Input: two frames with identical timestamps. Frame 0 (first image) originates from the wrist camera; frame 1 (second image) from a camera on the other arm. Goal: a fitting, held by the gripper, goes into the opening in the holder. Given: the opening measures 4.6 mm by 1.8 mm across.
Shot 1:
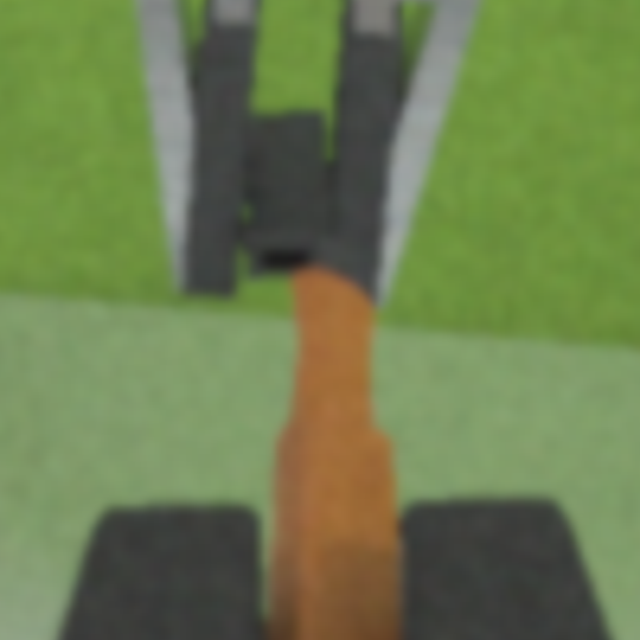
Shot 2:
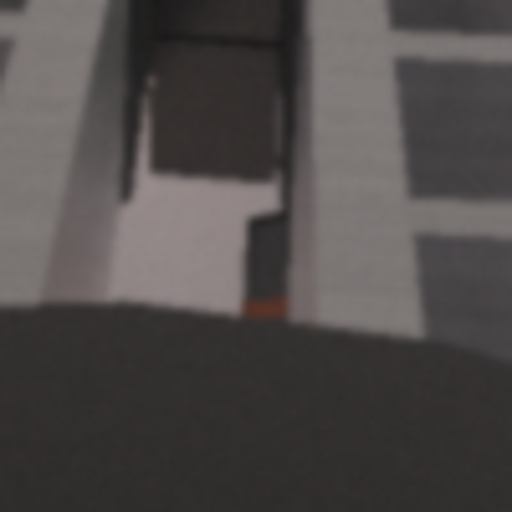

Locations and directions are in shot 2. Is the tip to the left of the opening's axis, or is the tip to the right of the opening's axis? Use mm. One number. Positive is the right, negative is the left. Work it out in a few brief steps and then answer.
Tip at (279, 215), opening at (216, 165)
Gap along the axis ≈ 1.8 mm
Pushed straight in, it lands at (280, 187)
Its miss has a component of 64.9 px to the right
Scale that way ≈ 17.73 px/mm
Offset = 64.9 / 17.73 = 3.7 mm
So: 3.7

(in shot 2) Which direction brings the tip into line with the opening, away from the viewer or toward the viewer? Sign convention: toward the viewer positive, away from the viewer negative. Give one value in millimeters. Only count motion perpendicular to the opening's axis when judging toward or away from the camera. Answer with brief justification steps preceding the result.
Shot 2: tip at (279, 215), opening at (216, 165)
Shot 1: tip at (333, 248), opening at (287, 259)
Let g be the gap along the axis, d the offset away from shot 2's camera, and s the offset to the right in shot 2
s ≈ 3.7 mm
In shot 2 it looks 2.7 mm out along the axis: 0.87 g - 0.48 d + 0.01 s = 2.7
In shot 1 it looks -0.9 mm out along the axis: 0.5 g + 0.86 d + 0.07 s = -0.9
Solving: g = 1.8 mm, d = -2.4 mm
So: -2.4

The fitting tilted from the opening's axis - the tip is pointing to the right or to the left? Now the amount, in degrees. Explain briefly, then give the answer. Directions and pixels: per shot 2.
Tip at (279, 215)
10 mm back along its center line: (271, 366)
If it were straight, that would be at (274, 366)
The difference has a component of 2.3 px to the left
At about 17.35 px/mm, that's 2.3 / 17.35 = 0.1 mm
Its tail end leans asin(0.1 / 10) = 1° that way, so its tip points to the right
So: 1° right
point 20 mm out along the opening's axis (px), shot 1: (285, 395)
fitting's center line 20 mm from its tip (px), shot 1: (334, 385)
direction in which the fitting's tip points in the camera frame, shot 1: [0.01, -0.28, 0.96]
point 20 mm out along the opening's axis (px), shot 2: (208, 460)
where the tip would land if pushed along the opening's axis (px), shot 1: (333, 237)

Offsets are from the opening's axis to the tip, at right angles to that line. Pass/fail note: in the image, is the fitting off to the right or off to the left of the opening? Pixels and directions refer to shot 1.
Off to the right

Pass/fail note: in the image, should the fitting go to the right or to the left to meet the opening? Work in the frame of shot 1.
To the left
